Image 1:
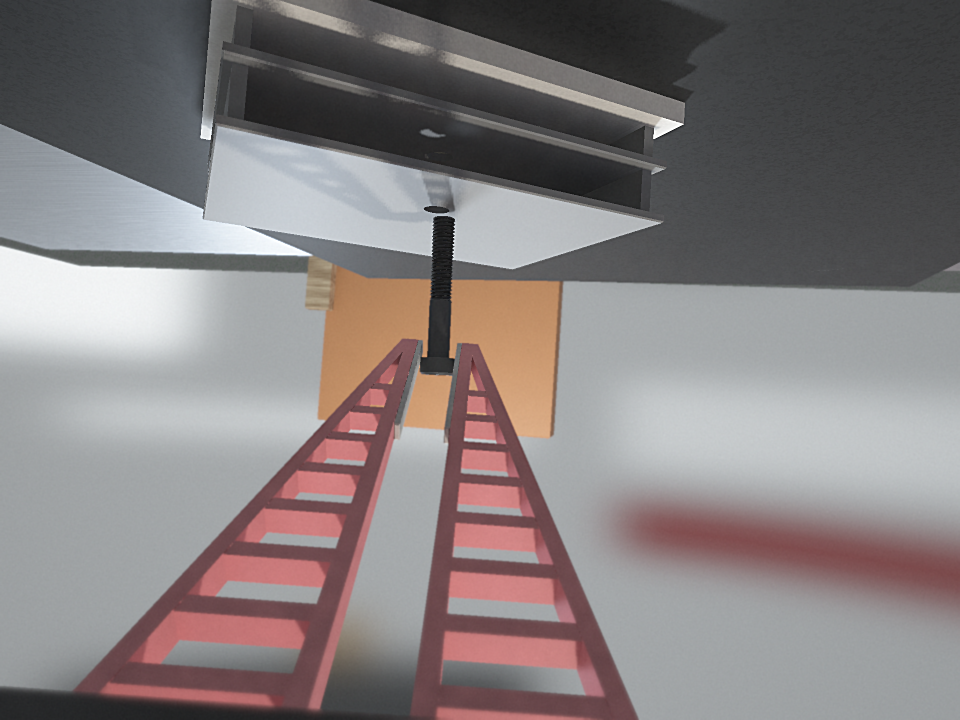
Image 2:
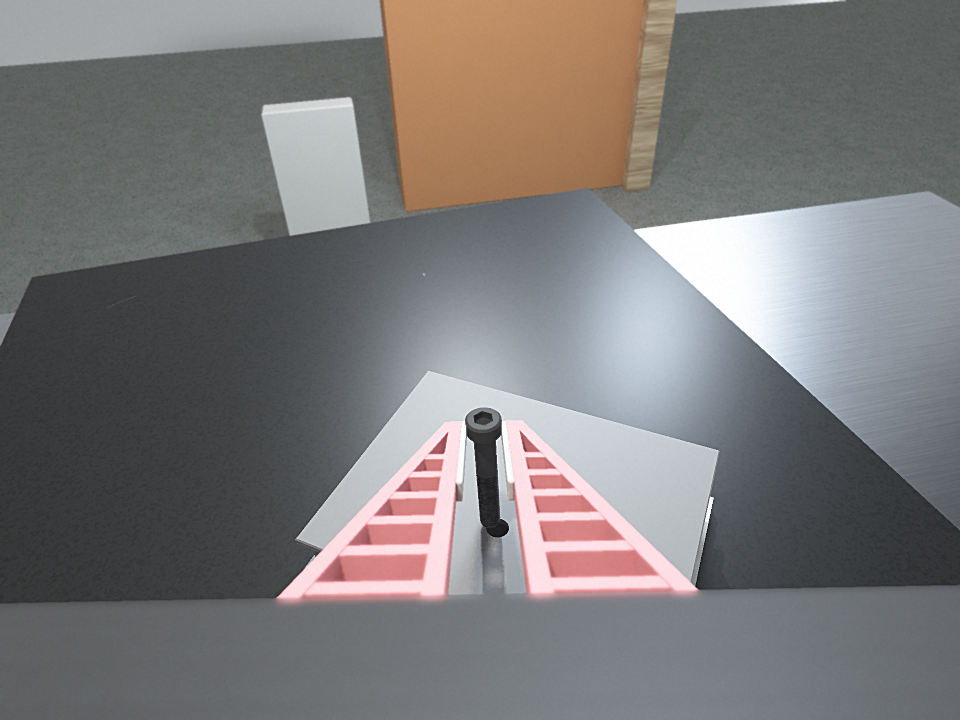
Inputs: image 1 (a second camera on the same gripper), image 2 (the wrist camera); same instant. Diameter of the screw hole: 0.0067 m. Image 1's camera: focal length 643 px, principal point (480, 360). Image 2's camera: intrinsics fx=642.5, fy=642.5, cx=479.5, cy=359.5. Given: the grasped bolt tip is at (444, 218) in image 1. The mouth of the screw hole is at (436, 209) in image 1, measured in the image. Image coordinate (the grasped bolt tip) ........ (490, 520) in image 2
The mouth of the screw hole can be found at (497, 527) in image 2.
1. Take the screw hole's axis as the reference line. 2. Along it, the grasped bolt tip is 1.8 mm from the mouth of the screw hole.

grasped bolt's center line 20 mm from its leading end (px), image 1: (440, 294)
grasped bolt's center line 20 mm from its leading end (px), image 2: (487, 474)
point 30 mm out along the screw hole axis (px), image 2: (496, 457)
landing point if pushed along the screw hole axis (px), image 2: (490, 524)
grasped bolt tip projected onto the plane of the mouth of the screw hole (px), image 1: (444, 211)
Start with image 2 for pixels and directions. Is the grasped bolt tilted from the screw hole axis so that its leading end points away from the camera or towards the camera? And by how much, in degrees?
0°
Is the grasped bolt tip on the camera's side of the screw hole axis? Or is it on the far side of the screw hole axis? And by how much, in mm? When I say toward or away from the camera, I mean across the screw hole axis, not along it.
1 mm to the far side
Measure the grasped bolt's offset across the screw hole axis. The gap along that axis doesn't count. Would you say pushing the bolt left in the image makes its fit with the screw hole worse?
Yes
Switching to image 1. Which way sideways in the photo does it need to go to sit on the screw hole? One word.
left
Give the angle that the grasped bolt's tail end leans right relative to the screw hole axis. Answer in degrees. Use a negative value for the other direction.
2
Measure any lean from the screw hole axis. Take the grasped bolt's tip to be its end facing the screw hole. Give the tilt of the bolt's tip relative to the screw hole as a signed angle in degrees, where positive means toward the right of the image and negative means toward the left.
-2°
